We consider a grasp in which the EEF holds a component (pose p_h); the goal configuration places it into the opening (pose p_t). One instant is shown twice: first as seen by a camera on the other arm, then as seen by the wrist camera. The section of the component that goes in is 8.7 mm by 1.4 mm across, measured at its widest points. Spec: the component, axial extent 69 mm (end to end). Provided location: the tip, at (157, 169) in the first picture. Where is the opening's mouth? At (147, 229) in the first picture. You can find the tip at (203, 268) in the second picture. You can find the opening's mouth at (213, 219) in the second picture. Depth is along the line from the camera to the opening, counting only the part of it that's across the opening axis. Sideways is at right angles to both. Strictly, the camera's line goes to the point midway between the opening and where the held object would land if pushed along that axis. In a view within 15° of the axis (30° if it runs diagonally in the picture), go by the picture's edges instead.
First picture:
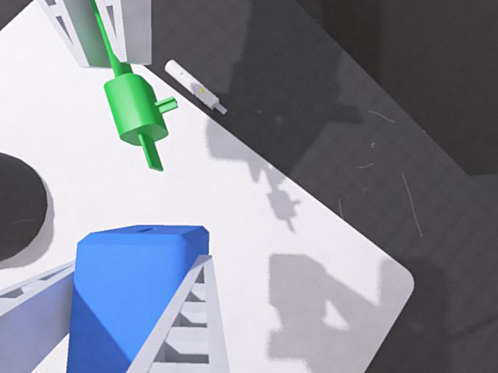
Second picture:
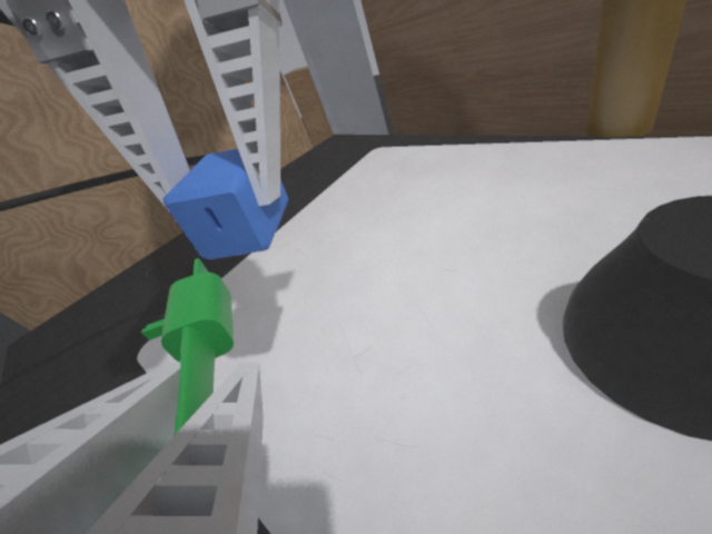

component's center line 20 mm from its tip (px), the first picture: (139, 117)
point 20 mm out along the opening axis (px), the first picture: (150, 165)
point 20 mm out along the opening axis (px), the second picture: (189, 254)
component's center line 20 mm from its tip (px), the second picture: (201, 311)
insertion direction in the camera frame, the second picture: [0.01, -0.66, 0.75]
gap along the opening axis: 19.8 mm
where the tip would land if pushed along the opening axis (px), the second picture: (224, 232)
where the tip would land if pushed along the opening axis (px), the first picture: (153, 227)

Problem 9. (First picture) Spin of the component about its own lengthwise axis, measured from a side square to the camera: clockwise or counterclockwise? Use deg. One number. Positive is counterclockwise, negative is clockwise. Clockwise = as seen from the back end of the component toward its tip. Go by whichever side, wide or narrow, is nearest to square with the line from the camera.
-24

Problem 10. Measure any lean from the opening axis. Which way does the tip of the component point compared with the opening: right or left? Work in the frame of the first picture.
Right

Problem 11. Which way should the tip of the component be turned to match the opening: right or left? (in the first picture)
Left

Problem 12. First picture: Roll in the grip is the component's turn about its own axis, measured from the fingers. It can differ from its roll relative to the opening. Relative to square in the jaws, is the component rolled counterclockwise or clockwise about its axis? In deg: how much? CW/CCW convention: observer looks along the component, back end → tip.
9 degrees counterclockwise

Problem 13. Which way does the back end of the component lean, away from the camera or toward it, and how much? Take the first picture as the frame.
Away from the camera, 11 degrees.

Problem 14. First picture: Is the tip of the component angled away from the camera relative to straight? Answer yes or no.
no

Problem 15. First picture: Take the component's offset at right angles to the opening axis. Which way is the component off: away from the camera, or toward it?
away

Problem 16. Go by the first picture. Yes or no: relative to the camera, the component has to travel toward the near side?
Yes

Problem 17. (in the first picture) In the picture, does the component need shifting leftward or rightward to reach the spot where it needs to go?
It needs shifting leftward.

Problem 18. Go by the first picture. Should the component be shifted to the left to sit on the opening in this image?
Yes

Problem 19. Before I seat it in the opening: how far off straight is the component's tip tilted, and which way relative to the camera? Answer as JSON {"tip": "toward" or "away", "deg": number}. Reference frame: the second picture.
{"tip": "away", "deg": 17}

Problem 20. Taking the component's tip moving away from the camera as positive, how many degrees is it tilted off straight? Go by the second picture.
17°

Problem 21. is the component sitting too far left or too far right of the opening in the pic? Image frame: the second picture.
too far right

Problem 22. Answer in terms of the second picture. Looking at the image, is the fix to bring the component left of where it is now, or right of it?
The fix is to bring it left.
